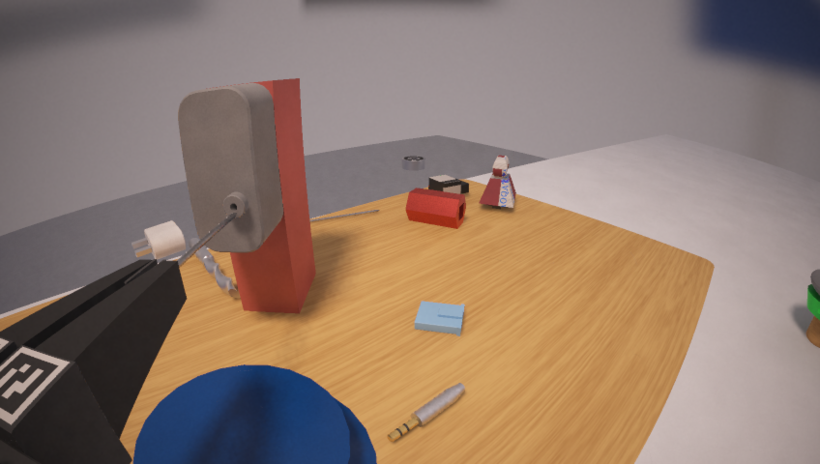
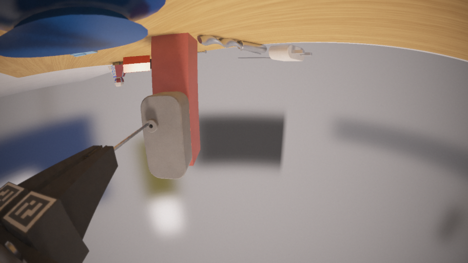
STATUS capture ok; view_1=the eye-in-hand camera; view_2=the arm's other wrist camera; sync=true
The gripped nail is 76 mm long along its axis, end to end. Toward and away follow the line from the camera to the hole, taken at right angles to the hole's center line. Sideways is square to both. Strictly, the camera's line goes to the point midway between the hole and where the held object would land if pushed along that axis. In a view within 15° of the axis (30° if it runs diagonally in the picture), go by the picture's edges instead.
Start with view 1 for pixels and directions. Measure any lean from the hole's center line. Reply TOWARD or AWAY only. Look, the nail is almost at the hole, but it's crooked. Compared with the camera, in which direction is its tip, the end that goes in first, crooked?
AWAY
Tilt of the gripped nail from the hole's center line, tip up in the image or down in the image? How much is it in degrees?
Down, 1.3°
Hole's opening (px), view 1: [233, 207]
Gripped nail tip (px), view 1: [236, 212]
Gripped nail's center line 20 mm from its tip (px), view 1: [216, 229]
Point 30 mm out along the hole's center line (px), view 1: [199, 237]
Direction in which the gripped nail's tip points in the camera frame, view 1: [-0.03, -0.36, 0.93]
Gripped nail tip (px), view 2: [149, 123]
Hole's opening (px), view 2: [150, 126]
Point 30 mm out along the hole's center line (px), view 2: [133, 137]
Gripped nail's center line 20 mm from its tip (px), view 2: [137, 131]
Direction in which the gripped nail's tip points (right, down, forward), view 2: [0.03, -0.33, 0.94]
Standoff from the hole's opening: 0 mm
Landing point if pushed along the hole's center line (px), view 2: [149, 123]
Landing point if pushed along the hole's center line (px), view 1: [236, 212]
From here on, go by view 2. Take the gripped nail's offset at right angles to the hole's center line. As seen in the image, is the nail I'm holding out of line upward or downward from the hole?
upward
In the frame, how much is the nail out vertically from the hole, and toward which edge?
3 mm, toward the top edge
